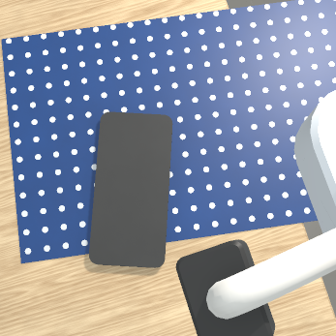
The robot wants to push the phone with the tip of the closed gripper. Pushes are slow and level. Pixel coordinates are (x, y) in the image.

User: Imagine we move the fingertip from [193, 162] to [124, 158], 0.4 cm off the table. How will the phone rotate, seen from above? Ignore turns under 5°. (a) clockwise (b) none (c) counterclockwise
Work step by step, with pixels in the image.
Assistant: In the image, it goes mostly left.
The center of mass is at [132, 188].
The push's line passes above the center of mass.
Pushing left, above the center of mass, turns it counterclockwise.
Answer: c
